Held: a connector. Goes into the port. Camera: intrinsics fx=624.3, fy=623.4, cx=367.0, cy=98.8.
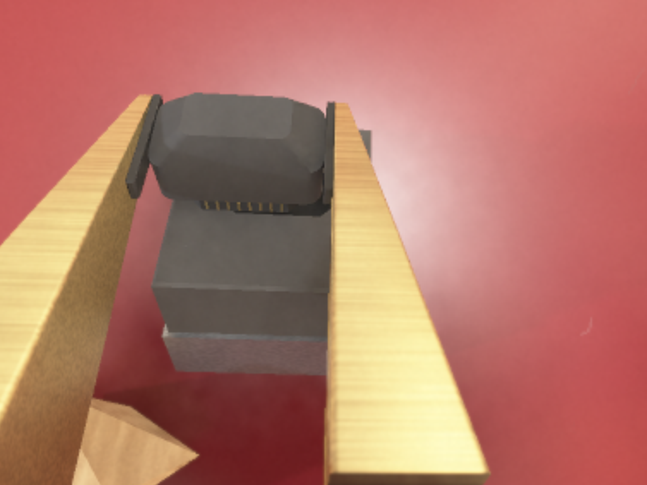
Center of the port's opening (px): (280, 195)
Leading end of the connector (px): (247, 191)
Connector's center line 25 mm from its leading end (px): (238, 120)
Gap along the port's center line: 1.7 mm
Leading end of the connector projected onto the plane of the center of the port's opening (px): (248, 196)
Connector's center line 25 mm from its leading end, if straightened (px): (238, 108)

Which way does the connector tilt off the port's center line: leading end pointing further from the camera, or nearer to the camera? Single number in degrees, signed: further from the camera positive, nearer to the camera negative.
6

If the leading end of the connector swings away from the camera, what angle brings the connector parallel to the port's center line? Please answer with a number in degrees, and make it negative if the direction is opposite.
-6

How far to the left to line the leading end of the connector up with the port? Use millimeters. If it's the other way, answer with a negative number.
-6.4

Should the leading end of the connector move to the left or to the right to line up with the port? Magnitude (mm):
Right, 6.4 mm
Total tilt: 6 degrees
